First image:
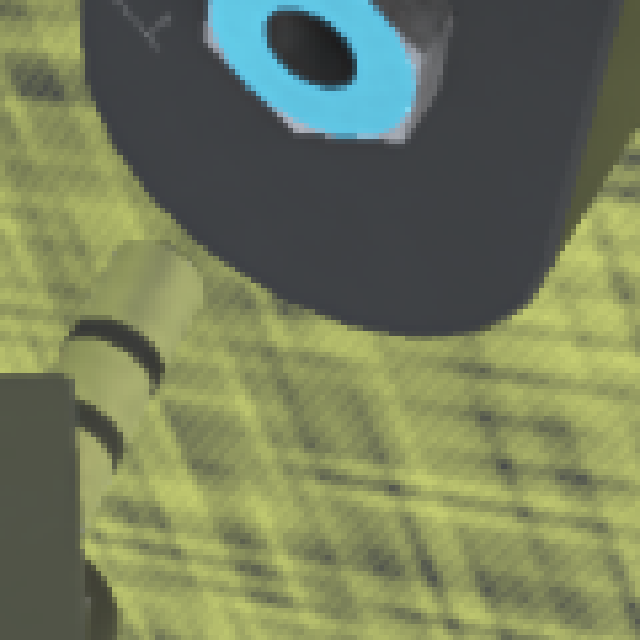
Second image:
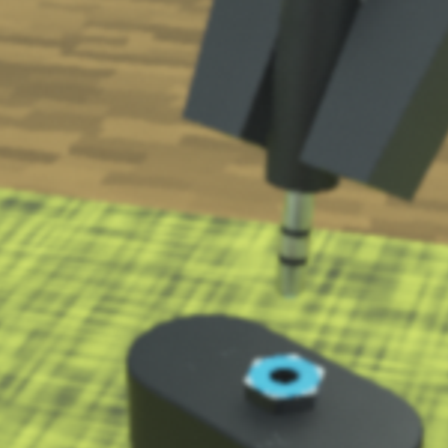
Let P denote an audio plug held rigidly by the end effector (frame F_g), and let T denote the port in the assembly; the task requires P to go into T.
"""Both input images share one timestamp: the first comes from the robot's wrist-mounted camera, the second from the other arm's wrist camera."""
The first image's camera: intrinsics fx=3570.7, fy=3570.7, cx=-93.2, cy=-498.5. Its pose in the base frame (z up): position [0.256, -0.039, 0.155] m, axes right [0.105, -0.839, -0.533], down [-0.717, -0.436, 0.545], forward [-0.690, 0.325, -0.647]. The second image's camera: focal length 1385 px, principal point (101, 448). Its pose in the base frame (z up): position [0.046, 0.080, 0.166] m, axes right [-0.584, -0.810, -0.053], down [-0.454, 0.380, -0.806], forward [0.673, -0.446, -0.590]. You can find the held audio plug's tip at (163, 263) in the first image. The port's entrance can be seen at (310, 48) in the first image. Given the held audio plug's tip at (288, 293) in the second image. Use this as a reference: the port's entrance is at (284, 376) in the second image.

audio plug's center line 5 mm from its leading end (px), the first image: (108, 370)
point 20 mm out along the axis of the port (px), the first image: (38, 429)
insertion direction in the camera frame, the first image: [0.53, -0.54, 0.65]
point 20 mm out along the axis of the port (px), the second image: (288, 229)
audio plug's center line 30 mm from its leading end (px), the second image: (318, 36)
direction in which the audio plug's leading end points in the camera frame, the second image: [-0.03, 0.85, 0.52]
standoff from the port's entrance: 11.6 mm
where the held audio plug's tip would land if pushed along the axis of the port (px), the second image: (286, 376)
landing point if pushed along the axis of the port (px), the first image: (314, 52)
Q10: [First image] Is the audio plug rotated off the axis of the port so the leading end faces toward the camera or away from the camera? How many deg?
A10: away, 2°
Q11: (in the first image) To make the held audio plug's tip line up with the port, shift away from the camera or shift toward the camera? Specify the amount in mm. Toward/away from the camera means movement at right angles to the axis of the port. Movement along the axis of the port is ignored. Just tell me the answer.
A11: toward, 0.1 mm
